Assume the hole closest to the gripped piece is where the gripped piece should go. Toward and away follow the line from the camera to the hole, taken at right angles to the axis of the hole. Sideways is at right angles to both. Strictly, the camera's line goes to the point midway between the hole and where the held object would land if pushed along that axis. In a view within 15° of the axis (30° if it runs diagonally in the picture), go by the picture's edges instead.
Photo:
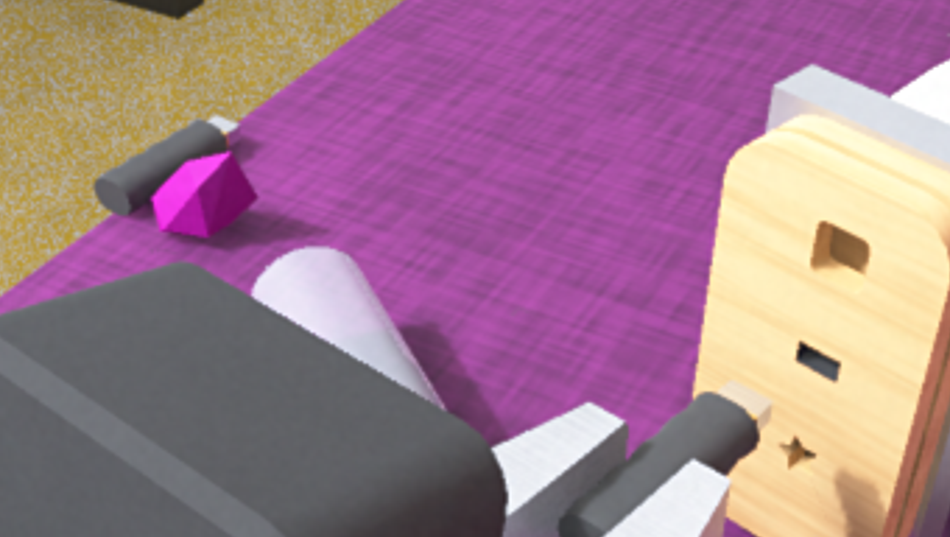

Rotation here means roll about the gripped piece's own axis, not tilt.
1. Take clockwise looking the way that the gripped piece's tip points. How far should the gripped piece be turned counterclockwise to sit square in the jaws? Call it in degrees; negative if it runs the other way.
0.0
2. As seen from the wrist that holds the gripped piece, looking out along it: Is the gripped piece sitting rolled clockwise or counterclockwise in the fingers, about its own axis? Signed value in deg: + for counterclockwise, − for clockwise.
0.0
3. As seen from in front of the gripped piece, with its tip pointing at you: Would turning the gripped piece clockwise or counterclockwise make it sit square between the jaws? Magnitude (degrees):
0.0°
